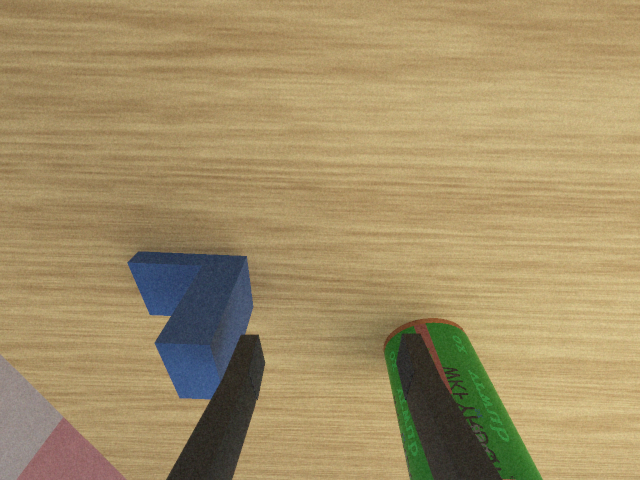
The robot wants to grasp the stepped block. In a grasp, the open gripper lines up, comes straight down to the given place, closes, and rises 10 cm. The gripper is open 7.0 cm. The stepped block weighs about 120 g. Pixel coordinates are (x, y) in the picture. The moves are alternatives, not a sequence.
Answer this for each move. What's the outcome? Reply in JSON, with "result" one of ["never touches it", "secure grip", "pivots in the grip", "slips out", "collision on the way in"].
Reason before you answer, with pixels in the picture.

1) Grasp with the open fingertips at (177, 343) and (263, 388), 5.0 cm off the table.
Way in: a finger hits the stepped block at (168, 372).
Answer: {"result": "collision on the way in"}

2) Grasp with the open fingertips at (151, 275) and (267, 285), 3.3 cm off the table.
Way in: clear.
The fingers overlap it by 4.1 cm from their tips.
Width at the pads: 2.6 cm
Once gripped, the pads press on it head-on.
Weight: about 120 g
Center of mass: (205, 310), 2.7 cm horizontally from the middle of where it's gripped
The pads can hold that.
Answer: {"result": "secure grip"}

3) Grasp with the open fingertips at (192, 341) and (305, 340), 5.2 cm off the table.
Way in: a finger hits the stepped block at (181, 387).
Answer: {"result": "collision on the way in"}

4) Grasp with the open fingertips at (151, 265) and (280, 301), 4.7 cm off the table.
Way in: clear.
Between the pads: nothing. They close 0.2 cm to the side of it.
Answer: {"result": "never touches it"}

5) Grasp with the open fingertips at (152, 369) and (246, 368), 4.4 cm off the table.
Way in: clear.
Between the pads: nothing. They close 0.4 cm to the side of it.
Answer: {"result": "never touches it"}
